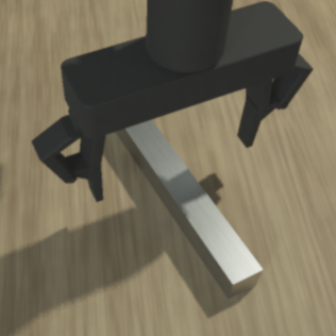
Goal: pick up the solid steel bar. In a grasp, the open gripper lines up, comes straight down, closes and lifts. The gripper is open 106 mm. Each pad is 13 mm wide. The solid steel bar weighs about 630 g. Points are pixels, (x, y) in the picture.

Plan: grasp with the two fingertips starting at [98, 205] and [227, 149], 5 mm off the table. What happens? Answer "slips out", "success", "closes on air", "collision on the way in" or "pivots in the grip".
success
